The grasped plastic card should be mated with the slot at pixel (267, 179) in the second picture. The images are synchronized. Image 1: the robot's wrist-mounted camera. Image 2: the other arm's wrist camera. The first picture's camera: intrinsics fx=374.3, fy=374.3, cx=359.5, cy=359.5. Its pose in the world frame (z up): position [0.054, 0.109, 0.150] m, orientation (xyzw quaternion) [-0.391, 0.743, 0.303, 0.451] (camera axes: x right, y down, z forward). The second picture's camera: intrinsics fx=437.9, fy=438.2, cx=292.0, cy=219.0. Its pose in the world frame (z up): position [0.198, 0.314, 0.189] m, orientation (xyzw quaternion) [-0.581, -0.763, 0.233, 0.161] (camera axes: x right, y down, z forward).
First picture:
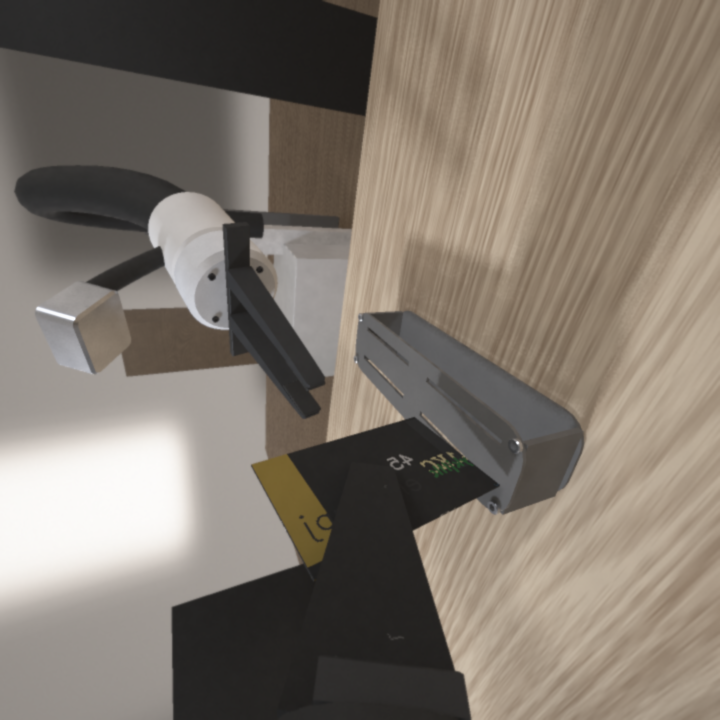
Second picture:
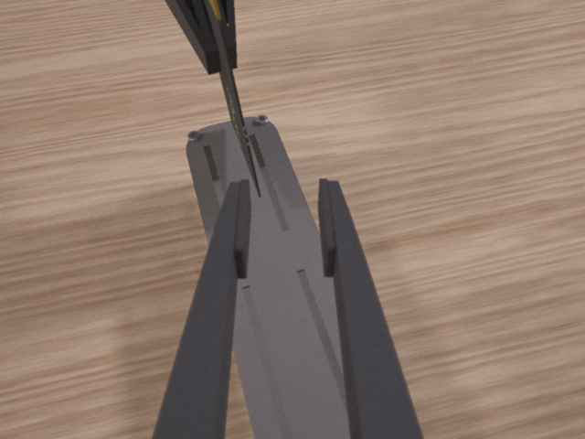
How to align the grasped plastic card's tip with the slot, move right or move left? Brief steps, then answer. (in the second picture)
Tip at (245, 156), slot at (267, 179)
Gap along the axis ≈ 7.3 mm
Pushed straight in, it lands at (246, 167)
Its miss has a component of 18.6 px left
Scale that way ≈ 2.25 px/mm
Offset = 18.6 / 2.25 = 8.3 mm
=> right
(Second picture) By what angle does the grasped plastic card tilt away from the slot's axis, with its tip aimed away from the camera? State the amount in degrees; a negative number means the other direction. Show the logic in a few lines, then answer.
If it were straight, the grasped plastic card would be seen about 42° from end-on
It's seen about 51° from end-on
Its back end leans 51 - 42 = 9° farther from the camera, so its tip points closer to the camera
=> -9
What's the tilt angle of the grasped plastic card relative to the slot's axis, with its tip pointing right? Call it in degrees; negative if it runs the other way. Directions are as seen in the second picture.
+3
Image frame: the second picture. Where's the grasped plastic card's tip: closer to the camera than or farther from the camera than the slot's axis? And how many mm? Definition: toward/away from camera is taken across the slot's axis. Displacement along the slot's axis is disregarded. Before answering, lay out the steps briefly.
The second picture: tip at (245, 156), slot at (267, 179)
The first picture: tip at (452, 447), slot at (449, 443)
Let g be the gap along the axis, d the offset away from the second picture's camera, and s the offset to the right in the second picture
s ≈ -8.3 mm
In the second picture it looks 10.9 mm out along the axis: 0.62 g + 0.78 d + 0.03 s = 10.9
In the first picture it looks -0.8 mm out along the axis: 0.82 g - 0.34 d + 0.46 s = -0.8
Solving: g = 7.2 mm, d = 8.6 mm
=> 8.6 mm farther
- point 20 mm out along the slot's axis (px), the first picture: (416, 451)
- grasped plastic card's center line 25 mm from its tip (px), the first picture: (412, 462)
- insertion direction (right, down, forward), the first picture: [0.91, -0.10, 0.41]
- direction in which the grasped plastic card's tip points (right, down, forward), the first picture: [0.83, -0.14, 0.54]
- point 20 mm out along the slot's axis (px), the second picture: (263, 148)
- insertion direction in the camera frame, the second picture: [0.03, 0.54, 0.84]
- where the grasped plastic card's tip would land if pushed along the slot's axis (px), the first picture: (464, 444)
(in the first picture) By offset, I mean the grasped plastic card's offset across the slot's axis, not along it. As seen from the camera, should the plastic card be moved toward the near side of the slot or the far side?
far
